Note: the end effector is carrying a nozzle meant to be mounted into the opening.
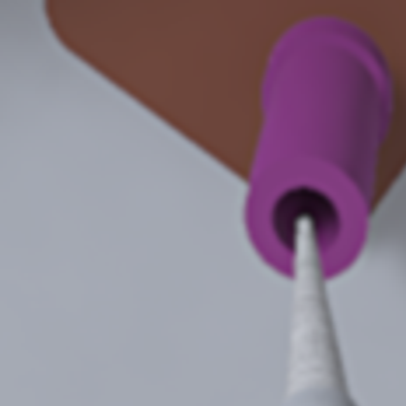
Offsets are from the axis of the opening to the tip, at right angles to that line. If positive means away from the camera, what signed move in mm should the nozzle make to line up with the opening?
+5.7 mm
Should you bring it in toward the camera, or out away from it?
Out away from it
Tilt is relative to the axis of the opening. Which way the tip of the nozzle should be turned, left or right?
It should be turned to the right.
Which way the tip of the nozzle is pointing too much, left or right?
It points too much to the left.
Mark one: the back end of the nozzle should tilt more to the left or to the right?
left
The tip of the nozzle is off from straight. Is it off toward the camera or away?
toward
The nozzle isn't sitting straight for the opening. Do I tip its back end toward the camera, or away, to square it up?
Toward
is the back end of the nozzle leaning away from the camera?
yes
